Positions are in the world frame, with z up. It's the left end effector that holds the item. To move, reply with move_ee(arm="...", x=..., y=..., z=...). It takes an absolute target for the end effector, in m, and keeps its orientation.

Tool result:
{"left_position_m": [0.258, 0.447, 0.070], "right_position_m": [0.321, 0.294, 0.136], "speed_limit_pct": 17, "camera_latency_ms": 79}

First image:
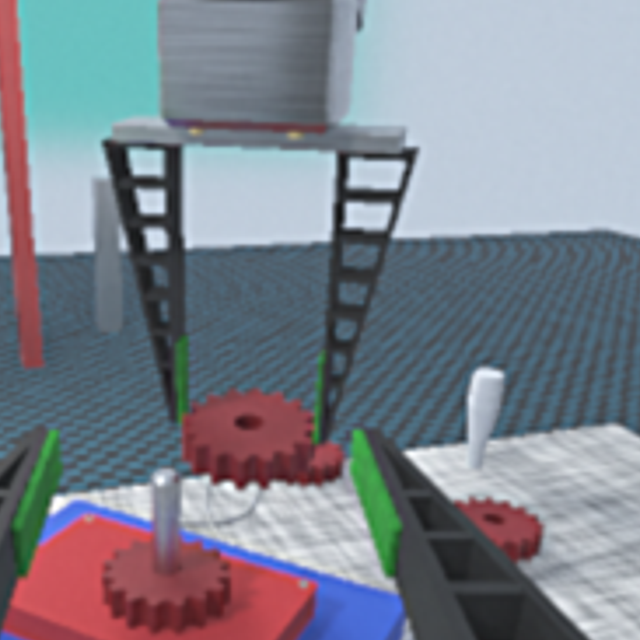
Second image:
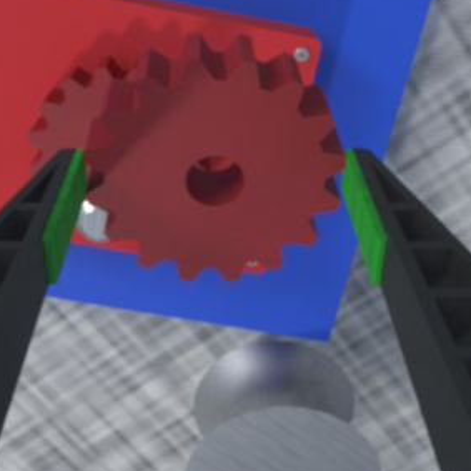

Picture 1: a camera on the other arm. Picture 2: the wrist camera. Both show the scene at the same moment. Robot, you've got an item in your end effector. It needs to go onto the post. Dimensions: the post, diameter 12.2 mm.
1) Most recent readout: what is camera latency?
79 ms
